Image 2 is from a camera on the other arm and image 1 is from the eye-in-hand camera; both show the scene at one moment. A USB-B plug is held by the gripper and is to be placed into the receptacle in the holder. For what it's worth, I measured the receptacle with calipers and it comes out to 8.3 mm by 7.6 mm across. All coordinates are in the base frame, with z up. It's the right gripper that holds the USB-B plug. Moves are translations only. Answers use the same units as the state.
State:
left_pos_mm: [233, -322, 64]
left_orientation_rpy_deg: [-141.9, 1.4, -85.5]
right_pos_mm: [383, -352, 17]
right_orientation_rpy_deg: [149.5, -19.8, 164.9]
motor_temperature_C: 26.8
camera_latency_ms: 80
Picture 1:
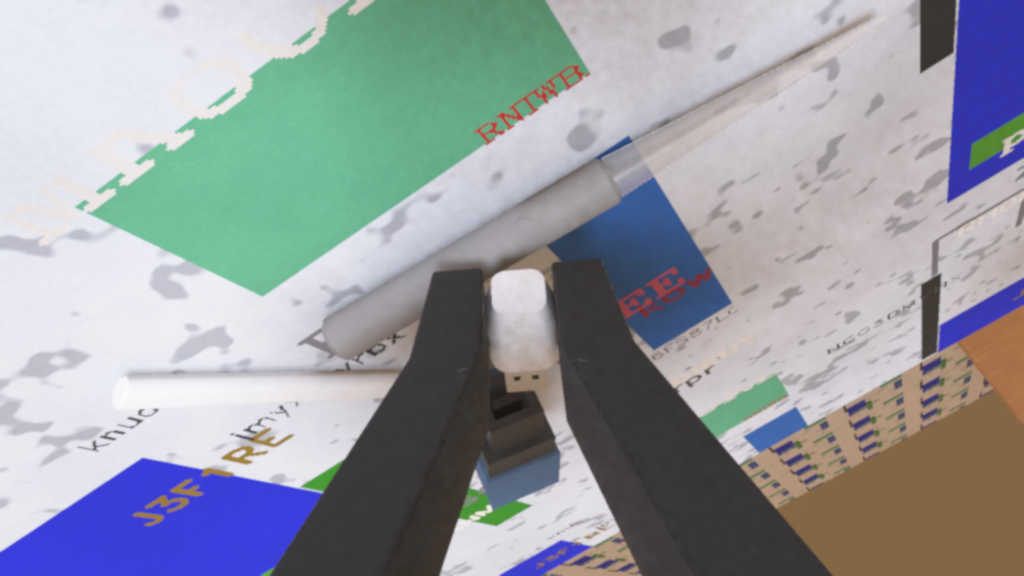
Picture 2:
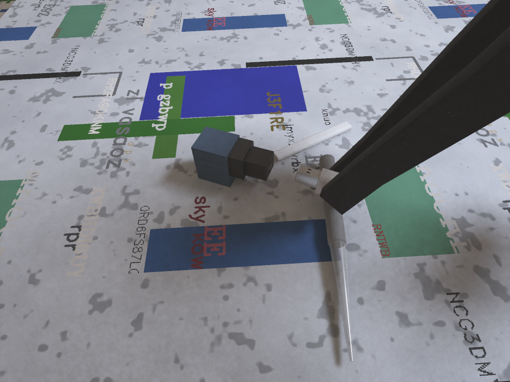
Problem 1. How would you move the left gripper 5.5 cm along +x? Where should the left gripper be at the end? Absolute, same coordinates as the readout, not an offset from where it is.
[288, -322, 64]
